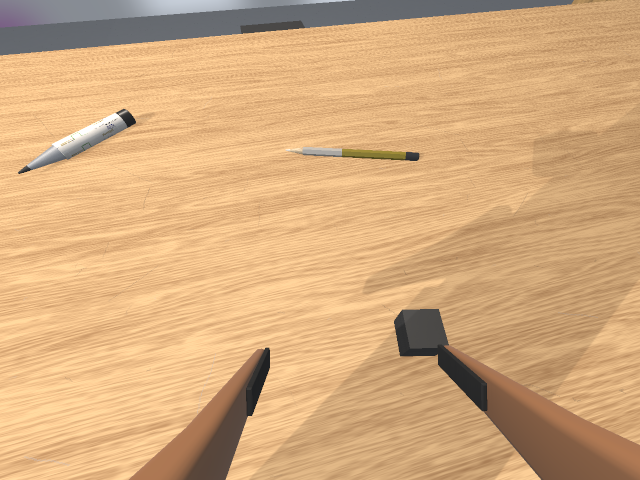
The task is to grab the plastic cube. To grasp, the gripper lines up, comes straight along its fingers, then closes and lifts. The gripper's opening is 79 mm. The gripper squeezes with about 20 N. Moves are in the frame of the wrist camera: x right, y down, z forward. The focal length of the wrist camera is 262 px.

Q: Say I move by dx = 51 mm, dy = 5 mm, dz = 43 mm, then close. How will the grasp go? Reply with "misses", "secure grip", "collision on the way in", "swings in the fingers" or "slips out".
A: secure grip

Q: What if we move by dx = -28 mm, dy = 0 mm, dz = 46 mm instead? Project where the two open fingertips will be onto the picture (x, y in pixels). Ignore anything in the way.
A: (240, 325) and (363, 323)

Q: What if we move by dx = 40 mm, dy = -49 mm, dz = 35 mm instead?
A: (347, 250) and (477, 248)

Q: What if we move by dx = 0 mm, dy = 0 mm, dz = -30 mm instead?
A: (253, 395) and (475, 391)

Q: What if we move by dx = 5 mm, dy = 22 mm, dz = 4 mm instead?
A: (281, 398) and (443, 395)

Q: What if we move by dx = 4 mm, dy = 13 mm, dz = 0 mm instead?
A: (277, 384) and (445, 381)

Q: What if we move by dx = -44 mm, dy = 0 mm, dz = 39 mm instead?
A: (211, 329) and (338, 327)

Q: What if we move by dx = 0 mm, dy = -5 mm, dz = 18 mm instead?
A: (276, 333) and (422, 330)

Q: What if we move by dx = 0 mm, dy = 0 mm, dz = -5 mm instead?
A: (267, 362) and (442, 359)
